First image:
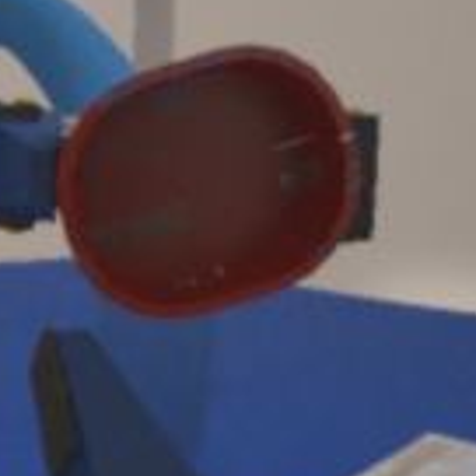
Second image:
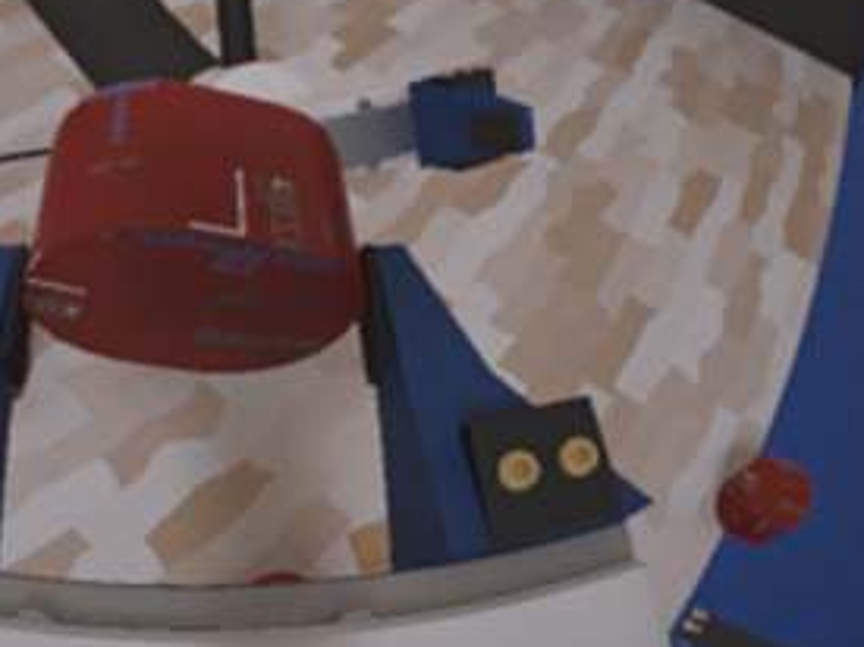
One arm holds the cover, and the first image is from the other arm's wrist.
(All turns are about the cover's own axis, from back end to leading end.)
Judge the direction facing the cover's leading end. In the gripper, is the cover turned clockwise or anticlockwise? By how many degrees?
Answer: anticlockwise, 18°
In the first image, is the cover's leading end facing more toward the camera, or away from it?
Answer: toward
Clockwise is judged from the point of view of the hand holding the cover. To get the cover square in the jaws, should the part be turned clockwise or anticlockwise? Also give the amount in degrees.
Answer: anticlockwise, 18°
